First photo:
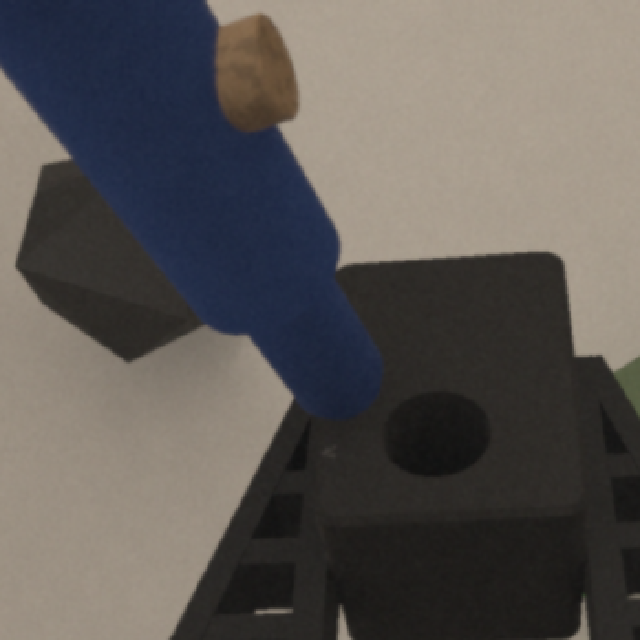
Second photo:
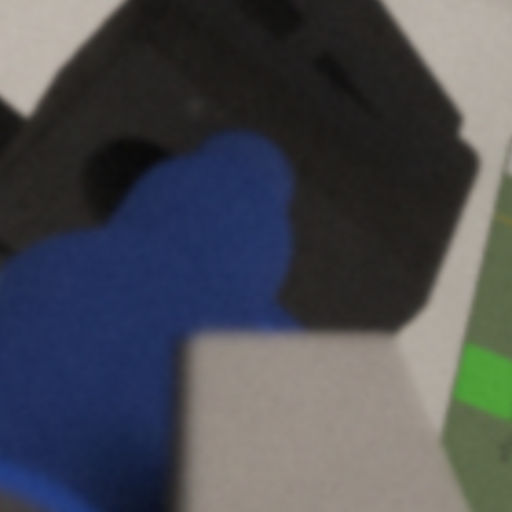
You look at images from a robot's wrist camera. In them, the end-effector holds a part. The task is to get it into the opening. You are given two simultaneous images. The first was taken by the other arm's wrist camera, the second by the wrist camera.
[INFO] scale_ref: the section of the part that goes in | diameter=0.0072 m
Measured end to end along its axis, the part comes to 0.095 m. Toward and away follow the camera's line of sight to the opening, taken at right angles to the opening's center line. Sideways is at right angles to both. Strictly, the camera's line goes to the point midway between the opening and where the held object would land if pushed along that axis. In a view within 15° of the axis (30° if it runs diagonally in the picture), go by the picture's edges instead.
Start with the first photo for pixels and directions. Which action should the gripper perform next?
Tilt the part's back end 15° to the right and 3° away from the viewer, pivoting on its tip. Move the part 6.1 mm to the right and 5.0 mm toward the viewer. Then slide it straight in.
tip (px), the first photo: (346, 388)
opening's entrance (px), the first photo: (436, 433)
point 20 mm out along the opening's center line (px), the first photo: (412, 221)
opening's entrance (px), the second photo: (138, 190)
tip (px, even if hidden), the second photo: (242, 177)
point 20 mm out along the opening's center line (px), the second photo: (48, 350)
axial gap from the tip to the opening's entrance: 0.8 mm
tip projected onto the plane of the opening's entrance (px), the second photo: (245, 171)
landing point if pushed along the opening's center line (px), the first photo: (348, 396)
